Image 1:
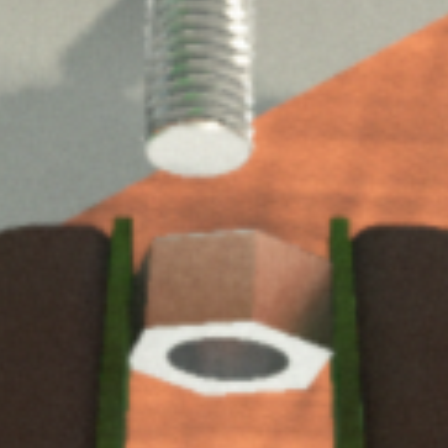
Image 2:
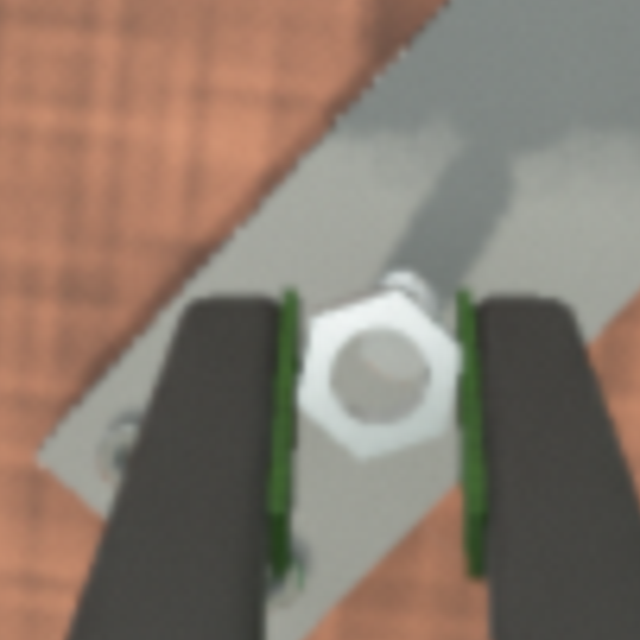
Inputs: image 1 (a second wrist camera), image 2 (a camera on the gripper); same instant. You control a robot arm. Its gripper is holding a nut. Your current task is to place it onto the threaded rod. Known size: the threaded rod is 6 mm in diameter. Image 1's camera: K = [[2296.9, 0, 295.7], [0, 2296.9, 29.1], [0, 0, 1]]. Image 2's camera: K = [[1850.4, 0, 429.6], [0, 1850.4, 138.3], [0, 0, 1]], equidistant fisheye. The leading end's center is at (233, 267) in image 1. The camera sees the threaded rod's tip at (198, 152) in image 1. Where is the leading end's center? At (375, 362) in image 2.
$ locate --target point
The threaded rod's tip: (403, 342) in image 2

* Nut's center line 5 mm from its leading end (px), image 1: (228, 357)
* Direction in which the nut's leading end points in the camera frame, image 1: [0.04, -0.88, 0.48]
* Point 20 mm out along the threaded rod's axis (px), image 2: (407, 418)
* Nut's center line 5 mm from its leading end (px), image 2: (379, 376)
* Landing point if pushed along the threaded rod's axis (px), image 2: (376, 340)
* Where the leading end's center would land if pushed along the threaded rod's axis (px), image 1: (233, 154)
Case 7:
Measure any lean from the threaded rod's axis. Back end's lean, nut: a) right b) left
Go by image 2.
a
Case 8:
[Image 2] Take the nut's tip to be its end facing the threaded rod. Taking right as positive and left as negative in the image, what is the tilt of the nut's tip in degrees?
-2.8°
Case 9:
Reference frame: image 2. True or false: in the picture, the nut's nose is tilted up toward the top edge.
False
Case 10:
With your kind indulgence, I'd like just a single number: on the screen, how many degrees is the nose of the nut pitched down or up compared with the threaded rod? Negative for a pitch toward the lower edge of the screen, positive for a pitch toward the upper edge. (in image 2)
-3.6°
